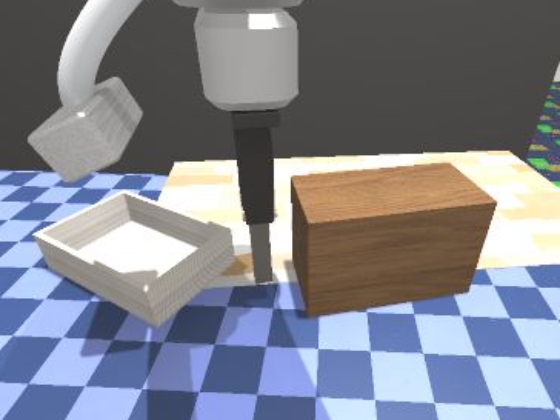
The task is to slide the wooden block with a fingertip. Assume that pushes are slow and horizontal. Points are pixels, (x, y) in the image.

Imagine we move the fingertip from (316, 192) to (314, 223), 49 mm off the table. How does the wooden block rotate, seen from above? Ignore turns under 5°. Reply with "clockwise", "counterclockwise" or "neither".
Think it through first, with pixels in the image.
In the image, it goes mostly down.
The center of mass is at (382, 236). Projected to the push's height, it's at (384, 221).
The push's line passes left of the center of mass.
Pushing down, left of the center of mass, turns it counterclockwise.
Answer: counterclockwise
